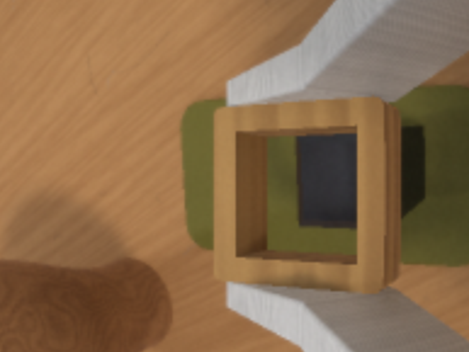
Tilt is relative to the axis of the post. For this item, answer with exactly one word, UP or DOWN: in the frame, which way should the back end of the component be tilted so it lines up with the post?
DOWN
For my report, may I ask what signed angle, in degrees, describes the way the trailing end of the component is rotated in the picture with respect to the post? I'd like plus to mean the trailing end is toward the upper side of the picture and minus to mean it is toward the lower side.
+7°
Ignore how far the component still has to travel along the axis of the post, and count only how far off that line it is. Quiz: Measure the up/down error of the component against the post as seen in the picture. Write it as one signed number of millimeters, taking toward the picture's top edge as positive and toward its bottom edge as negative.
-1 mm
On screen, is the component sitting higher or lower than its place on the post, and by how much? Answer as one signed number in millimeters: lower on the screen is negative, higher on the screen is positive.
-1 mm
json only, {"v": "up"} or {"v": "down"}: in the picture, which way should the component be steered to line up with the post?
{"v": "up"}
